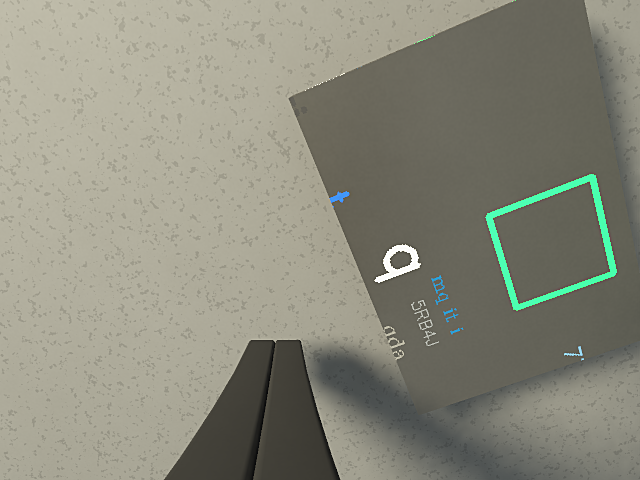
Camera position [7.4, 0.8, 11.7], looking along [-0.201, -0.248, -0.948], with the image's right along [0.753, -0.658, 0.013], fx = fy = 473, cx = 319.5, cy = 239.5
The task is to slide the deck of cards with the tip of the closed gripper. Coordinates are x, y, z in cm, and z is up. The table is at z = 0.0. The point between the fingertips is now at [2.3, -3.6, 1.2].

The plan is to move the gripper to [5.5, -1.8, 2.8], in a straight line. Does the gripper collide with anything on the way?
No.

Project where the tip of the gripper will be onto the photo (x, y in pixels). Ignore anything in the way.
[325, 247]

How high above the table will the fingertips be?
2.8 cm

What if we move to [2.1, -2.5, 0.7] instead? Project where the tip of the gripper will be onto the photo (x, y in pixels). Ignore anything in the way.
[244, 321]

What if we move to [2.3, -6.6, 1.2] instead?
[351, 429]

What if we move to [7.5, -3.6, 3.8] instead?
[478, 268]

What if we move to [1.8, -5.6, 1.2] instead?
[314, 415]
